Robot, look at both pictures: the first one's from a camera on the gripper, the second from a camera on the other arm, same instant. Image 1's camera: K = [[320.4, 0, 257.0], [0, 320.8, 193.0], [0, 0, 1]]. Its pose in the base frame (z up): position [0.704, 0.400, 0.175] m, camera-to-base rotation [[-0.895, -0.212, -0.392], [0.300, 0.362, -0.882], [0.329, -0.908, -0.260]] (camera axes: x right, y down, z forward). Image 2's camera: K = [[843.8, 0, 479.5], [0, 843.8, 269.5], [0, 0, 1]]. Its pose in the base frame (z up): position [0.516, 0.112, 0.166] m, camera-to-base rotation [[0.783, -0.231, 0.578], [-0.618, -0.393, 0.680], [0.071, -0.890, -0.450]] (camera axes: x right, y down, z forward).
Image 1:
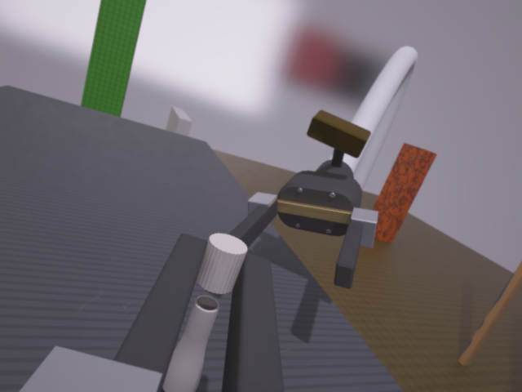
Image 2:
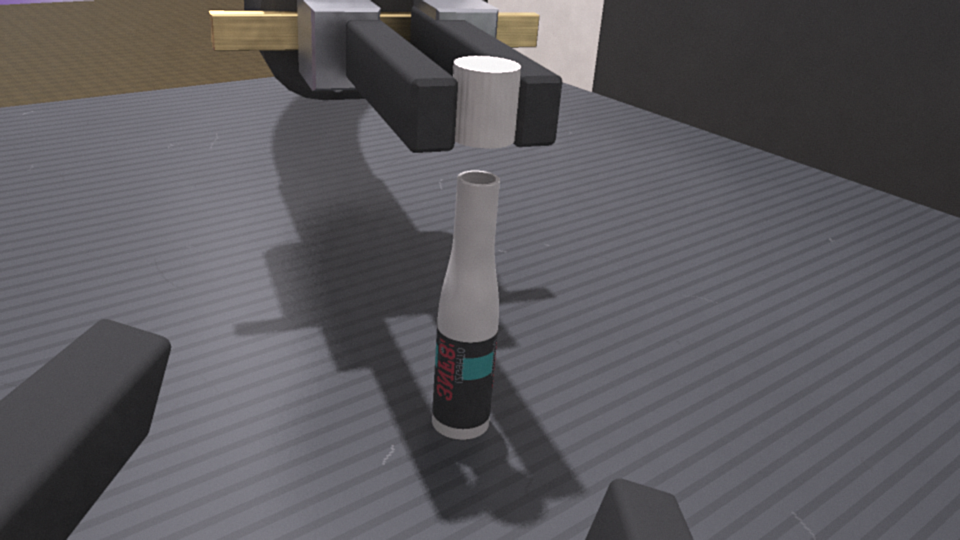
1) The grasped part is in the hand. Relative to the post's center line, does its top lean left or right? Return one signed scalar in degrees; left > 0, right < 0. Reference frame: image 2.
0
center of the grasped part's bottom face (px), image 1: (215, 281)
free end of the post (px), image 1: (207, 303)
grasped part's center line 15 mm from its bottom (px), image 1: (225, 253)
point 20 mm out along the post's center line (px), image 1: (220, 266)
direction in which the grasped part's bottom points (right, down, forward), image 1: [-0.33, 0.91, 0.26]
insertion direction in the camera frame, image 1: [-0.33, 0.91, 0.26]
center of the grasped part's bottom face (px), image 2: (482, 137)
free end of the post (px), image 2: (478, 177)
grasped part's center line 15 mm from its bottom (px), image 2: (486, 83)
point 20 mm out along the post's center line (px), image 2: (483, 107)
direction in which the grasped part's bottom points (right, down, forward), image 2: [-0.07, 0.89, 0.45]
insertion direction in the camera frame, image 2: [-0.07, 0.89, 0.45]
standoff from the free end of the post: 12 mm
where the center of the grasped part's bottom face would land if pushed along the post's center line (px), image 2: (479, 178)
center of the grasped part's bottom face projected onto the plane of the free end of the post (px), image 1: (207, 302)
